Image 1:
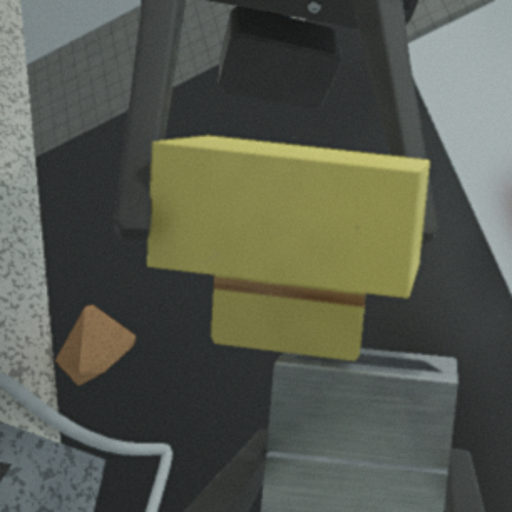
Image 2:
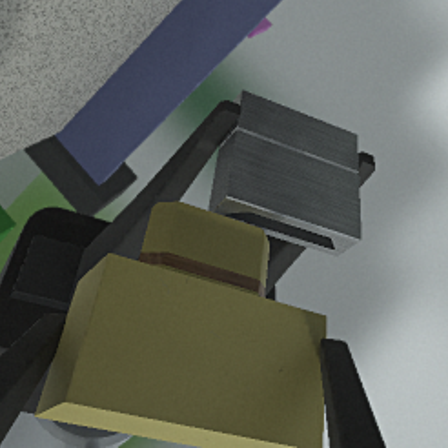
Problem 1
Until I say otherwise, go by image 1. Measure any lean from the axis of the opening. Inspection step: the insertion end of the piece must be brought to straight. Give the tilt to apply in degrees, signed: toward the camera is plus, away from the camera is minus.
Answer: 3°
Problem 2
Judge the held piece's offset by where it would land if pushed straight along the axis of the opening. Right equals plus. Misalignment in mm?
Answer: -19.3 mm
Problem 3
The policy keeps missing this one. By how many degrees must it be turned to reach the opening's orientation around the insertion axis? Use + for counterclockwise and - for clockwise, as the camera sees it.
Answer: 2°
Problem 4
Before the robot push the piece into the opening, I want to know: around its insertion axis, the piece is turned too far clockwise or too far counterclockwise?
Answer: Too far clockwise
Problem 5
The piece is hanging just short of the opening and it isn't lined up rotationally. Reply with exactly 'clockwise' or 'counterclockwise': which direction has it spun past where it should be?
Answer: clockwise
